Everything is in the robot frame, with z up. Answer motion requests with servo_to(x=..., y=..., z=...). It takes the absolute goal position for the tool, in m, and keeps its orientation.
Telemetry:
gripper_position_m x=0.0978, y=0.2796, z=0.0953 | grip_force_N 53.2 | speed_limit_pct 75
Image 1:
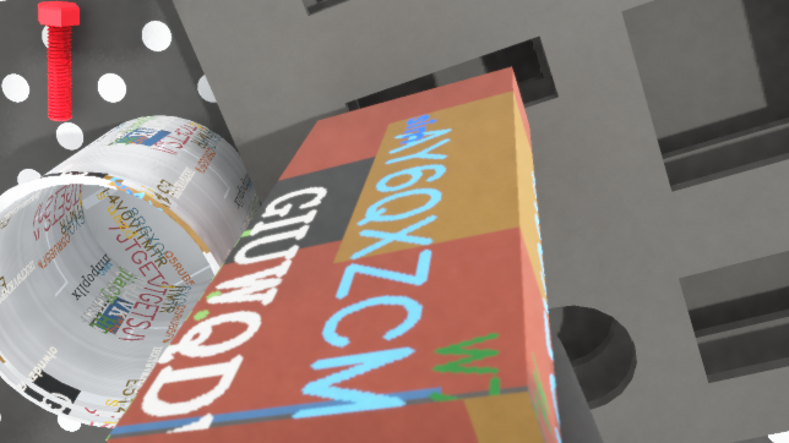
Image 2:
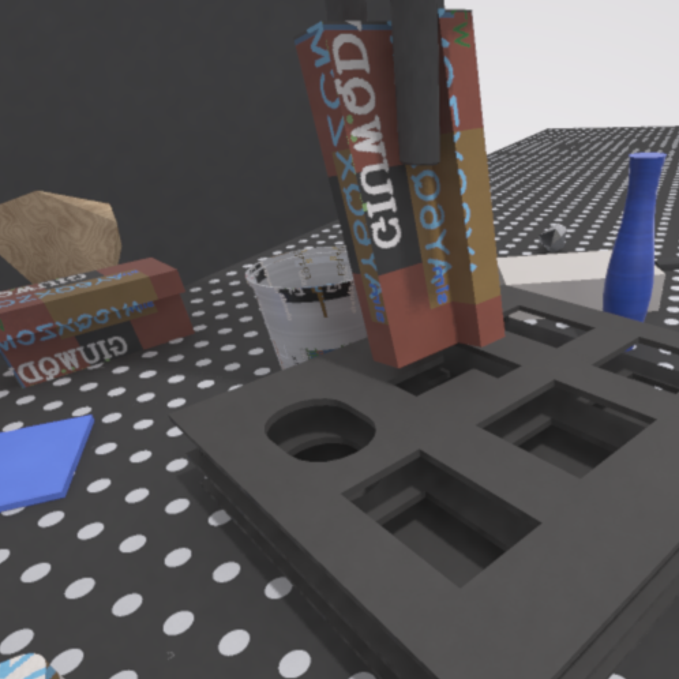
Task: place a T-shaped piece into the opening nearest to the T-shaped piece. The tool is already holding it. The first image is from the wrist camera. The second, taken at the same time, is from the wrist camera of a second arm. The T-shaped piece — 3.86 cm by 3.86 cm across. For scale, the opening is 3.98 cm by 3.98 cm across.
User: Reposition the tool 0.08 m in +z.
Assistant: servo_to(x=0.0978, y=0.2796, z=0.1753)

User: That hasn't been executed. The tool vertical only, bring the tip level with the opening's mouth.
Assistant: servo_to(x=0.0978, y=0.2796, z=0.0885)
